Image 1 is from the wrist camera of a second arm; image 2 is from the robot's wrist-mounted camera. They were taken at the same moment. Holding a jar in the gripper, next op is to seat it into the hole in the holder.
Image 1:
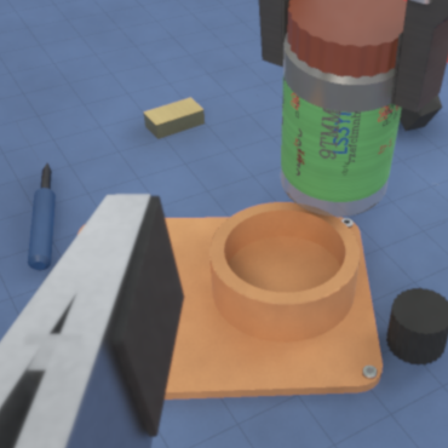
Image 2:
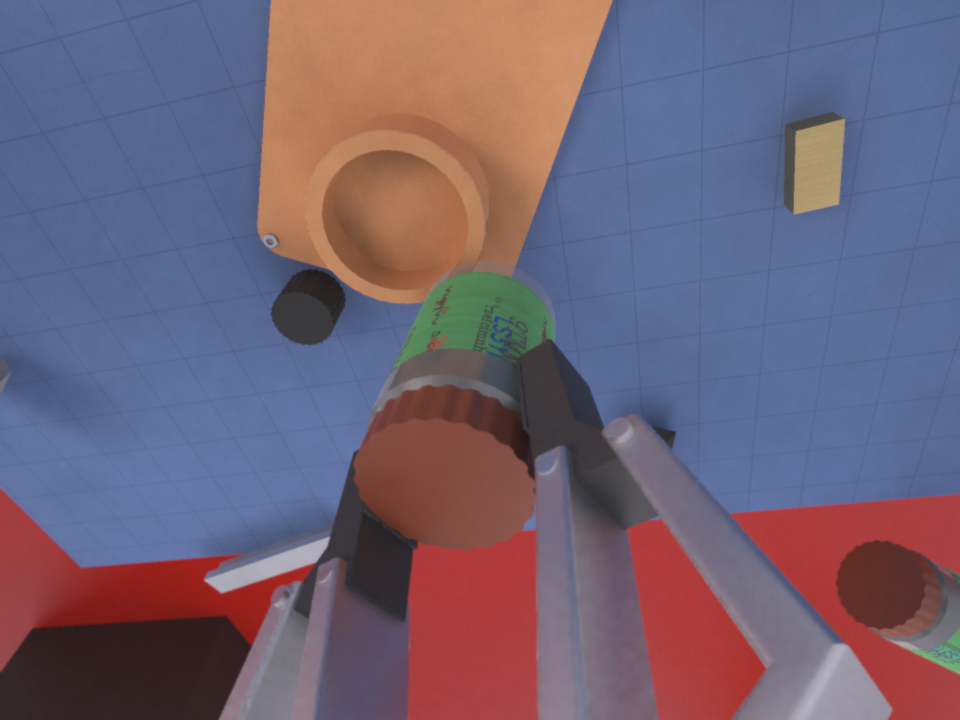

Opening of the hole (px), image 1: [285, 248]
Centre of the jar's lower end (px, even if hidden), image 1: [333, 181]
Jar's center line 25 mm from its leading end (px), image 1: [338, 135]
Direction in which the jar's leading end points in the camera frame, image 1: [-0.08, 0.64, 0.76]
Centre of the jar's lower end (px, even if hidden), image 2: [489, 319]
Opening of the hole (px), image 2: [395, 225]
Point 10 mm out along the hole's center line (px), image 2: [389, 238]
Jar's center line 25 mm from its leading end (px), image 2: [478, 359]
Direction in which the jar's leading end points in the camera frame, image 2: [0.15, -0.56, 0.82]
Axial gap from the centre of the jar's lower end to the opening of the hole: 3 mm
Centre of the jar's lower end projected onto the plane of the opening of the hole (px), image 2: [489, 314]
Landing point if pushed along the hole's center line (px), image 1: [333, 187]
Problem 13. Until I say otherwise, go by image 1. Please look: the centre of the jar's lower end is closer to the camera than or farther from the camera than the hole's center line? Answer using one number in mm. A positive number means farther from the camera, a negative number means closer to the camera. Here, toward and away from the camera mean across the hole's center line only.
41
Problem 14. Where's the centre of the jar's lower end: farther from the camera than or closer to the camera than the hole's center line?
Farther
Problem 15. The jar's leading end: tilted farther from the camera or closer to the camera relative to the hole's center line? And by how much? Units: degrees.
5° farther
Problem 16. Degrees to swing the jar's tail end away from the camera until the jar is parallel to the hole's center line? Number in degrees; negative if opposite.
5
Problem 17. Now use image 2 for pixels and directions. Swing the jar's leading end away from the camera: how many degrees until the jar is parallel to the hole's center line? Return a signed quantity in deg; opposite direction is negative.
0
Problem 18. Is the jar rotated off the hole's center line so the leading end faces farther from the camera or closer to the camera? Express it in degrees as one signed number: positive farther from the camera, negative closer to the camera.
0
